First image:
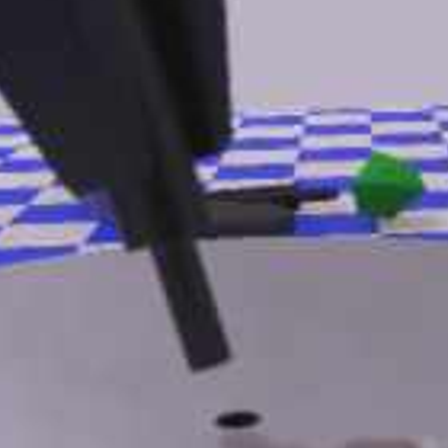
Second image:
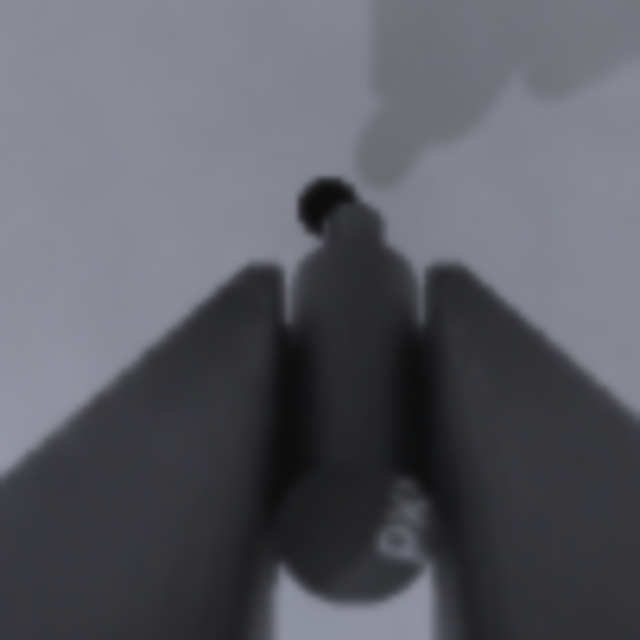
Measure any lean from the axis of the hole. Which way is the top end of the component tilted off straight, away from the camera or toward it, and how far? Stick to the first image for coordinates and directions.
Away from the camera, 10 degrees
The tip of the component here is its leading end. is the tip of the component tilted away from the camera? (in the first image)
no
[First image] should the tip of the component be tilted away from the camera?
yes
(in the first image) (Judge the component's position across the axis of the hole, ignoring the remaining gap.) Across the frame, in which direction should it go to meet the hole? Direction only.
right
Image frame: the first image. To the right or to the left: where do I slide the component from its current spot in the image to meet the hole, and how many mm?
To the right, 2.0 mm
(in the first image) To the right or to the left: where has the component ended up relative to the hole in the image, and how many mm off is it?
To the left, 2.0 mm
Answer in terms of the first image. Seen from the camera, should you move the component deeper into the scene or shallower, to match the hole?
Deeper
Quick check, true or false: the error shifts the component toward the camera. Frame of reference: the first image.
True
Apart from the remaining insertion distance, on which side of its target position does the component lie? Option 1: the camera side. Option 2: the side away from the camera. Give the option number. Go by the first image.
1
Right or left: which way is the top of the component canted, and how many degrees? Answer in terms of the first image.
Left, 13 degrees
